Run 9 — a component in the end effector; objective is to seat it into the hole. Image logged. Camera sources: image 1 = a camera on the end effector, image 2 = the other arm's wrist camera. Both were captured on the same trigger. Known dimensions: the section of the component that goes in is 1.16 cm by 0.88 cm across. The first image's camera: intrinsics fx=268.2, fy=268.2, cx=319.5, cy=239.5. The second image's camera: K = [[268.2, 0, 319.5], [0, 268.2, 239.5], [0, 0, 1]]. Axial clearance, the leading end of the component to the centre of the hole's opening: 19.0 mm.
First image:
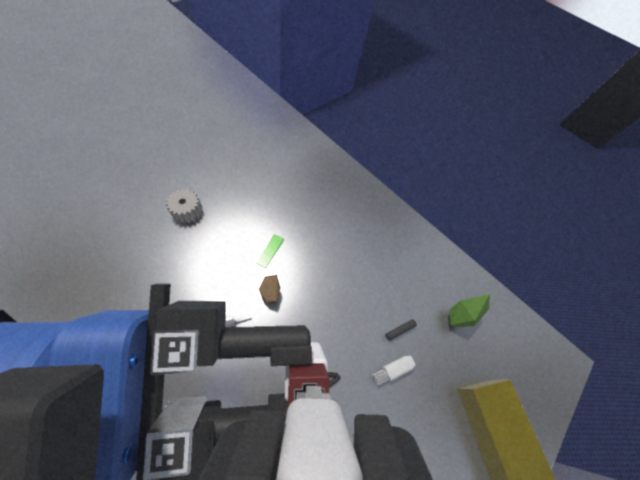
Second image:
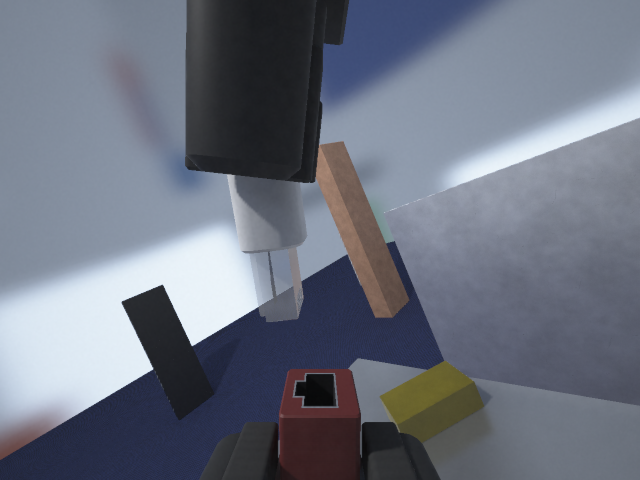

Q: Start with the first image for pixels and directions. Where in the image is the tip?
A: (312, 402)

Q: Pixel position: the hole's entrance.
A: (309, 398)

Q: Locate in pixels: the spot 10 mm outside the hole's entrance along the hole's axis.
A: (311, 411)

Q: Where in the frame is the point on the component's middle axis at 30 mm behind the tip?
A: (316, 449)

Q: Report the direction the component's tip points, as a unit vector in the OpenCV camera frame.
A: [-0.05, 0.21, 0.98]

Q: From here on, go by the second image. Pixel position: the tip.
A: (286, 309)

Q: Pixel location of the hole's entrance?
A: (319, 388)

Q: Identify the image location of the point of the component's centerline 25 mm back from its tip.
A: (269, 198)

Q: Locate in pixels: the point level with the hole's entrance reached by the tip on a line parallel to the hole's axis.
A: (287, 389)

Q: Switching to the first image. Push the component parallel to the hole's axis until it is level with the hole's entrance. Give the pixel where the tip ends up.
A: (308, 379)

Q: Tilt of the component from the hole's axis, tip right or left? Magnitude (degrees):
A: right, 2.2 deg

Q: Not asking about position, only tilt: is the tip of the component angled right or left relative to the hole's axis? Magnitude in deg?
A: right, 2.2 deg

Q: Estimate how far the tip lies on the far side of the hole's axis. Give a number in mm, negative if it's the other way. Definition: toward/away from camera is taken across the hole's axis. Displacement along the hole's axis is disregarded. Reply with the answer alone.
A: -7.4

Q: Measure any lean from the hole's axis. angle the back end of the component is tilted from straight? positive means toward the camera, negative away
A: +7.9°

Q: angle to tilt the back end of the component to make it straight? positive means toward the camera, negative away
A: -7.9°
